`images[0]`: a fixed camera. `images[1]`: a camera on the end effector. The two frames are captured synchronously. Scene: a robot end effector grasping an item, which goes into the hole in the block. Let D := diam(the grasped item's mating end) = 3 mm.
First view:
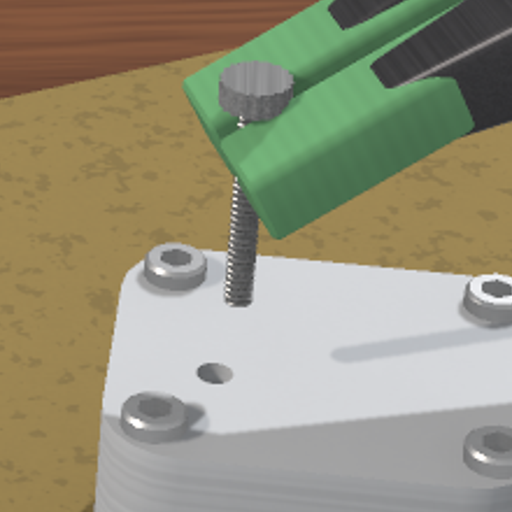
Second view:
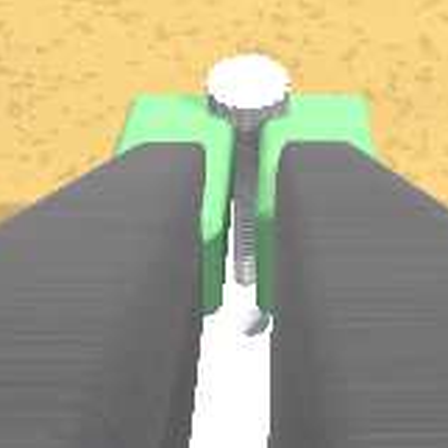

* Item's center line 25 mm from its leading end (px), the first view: [256, 80]
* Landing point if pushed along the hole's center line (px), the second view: [249, 334]
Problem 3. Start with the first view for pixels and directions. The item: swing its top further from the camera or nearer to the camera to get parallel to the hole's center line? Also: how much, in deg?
0°
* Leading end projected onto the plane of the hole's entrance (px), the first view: [230, 372]
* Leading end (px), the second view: [248, 277]
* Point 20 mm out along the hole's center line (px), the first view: [231, 206]
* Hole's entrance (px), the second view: [250, 321]
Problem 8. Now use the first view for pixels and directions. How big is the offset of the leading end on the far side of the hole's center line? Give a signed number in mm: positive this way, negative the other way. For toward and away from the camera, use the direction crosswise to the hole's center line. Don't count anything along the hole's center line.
0.5
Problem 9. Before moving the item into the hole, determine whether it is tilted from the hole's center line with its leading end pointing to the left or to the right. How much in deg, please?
Right, 1°
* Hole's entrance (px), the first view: [214, 373]
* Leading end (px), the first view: [238, 300]
